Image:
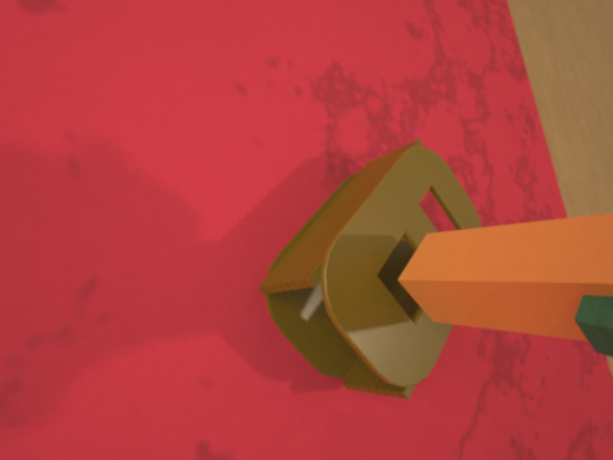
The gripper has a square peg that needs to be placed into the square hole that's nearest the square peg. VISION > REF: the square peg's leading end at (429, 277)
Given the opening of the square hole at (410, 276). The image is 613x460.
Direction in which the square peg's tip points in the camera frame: [-0.52, 0.09, 0.85]
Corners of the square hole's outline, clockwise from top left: (406, 233), (438, 277), (415, 322), (378, 275)
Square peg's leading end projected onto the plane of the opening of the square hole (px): (411, 279)
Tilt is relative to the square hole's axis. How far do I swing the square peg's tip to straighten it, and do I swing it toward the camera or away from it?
5°, toward the camera
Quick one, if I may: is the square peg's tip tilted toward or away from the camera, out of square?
Away
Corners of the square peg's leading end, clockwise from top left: (426, 233), (458, 274), (433, 321), (397, 279)
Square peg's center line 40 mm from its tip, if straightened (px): (566, 259)
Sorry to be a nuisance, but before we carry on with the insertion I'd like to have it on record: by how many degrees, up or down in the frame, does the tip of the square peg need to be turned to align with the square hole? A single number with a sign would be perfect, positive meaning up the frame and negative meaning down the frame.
-6°
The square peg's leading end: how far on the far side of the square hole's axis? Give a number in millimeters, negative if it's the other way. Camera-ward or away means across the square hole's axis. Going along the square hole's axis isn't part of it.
0.1
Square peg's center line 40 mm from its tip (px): (562, 278)
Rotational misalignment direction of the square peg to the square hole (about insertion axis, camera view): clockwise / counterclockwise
counterclockwise
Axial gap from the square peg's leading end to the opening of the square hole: 7.5 mm
